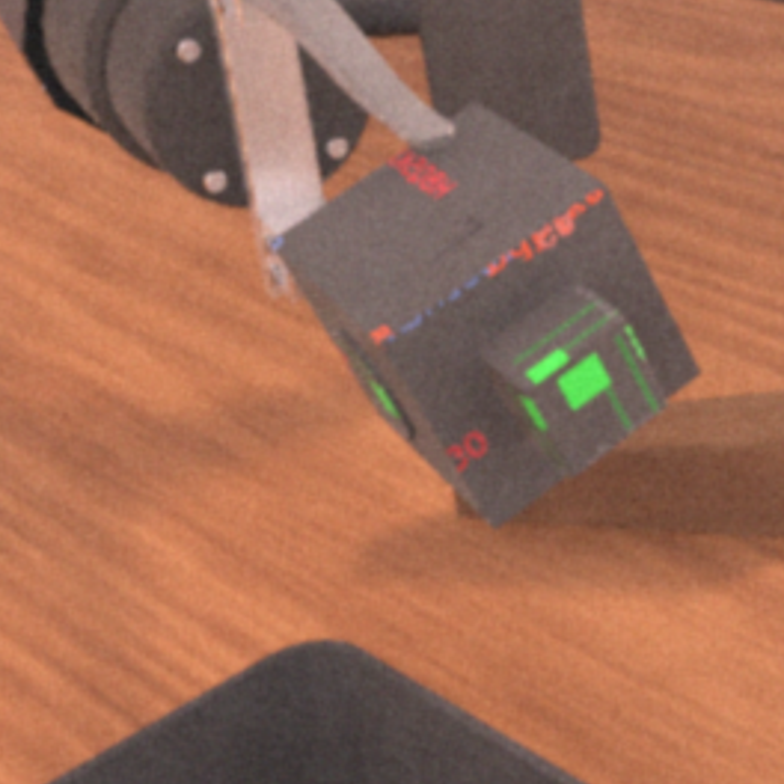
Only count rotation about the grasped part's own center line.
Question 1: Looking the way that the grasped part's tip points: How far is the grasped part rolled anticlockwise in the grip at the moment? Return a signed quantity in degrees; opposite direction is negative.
-19

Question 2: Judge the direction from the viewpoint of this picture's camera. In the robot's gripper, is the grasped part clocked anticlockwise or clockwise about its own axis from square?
anticlockwise

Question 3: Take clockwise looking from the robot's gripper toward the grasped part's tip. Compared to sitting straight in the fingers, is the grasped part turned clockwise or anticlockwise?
clockwise

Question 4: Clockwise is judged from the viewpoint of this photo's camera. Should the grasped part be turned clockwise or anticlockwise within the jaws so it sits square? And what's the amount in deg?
clockwise, 19°
